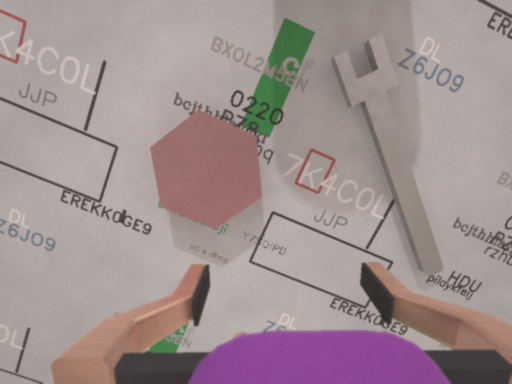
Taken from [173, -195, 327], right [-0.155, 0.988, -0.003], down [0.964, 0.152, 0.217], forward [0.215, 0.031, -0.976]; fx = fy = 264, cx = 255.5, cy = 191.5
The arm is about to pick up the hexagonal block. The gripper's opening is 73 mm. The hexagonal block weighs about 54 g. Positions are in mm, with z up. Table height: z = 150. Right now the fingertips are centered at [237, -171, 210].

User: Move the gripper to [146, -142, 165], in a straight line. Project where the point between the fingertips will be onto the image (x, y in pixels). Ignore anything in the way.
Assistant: [354, 101]

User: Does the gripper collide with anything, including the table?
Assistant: No.
